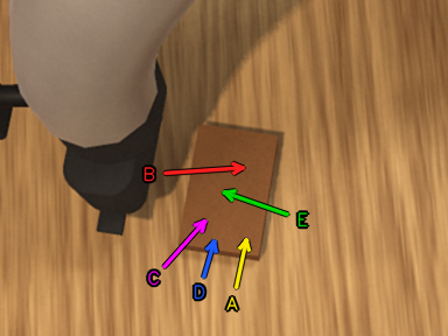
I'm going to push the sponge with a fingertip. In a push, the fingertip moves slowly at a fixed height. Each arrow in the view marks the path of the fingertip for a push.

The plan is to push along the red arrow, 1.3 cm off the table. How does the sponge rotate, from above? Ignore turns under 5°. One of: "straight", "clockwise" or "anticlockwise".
clockwise
